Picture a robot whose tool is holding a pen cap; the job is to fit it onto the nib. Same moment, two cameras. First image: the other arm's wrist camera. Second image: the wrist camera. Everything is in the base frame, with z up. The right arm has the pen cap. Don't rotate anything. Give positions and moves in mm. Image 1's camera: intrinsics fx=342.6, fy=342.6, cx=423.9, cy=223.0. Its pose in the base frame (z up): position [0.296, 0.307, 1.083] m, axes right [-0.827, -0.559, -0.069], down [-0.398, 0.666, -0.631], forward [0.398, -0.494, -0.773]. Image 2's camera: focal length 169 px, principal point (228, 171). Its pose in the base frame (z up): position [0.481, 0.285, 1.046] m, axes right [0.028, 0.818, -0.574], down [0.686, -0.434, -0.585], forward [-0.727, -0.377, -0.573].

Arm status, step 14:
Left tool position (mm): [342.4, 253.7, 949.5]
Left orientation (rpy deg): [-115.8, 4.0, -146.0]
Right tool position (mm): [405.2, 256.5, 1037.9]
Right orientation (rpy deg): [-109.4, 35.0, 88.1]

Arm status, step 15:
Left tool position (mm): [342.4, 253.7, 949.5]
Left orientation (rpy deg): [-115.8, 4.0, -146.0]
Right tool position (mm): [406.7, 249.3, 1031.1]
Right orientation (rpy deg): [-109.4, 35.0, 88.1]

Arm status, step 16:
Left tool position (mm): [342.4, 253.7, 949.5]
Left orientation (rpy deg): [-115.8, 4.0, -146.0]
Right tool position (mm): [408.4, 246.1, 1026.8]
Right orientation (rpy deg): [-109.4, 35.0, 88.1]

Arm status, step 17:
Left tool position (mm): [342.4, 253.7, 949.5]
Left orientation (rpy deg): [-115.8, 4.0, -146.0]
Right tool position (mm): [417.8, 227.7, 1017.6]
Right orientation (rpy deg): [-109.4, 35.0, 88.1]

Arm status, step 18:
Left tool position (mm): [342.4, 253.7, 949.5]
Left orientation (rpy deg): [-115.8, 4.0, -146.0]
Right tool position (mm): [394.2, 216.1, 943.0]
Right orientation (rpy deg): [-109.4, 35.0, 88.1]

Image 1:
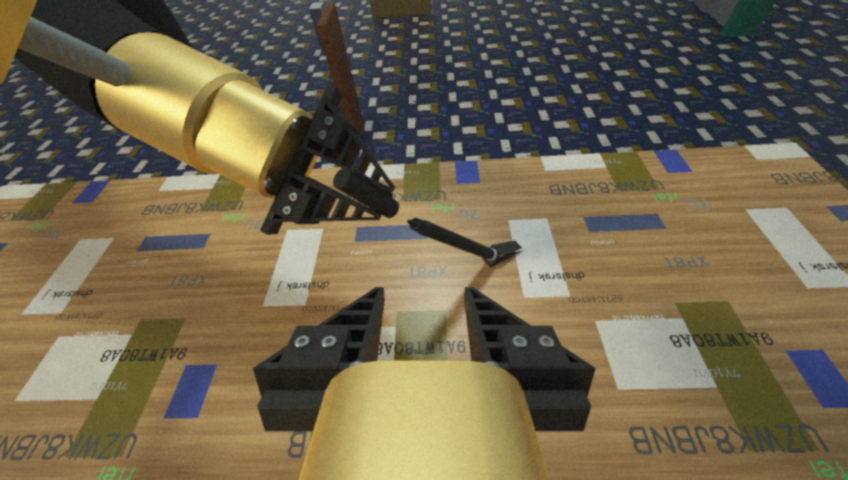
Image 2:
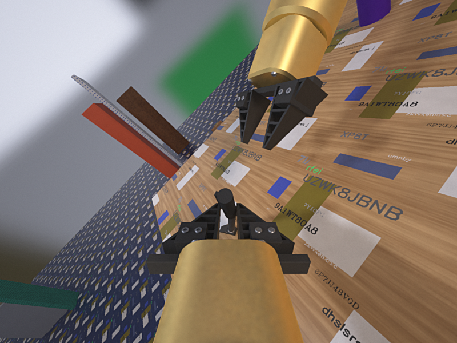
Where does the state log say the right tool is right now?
[394.2, 216.1, 943.0]
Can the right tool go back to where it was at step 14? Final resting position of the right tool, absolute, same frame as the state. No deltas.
[405.2, 256.5, 1037.9]
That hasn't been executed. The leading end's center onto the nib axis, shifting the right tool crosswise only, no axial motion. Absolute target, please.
[385.3, 219.5, 943.8]
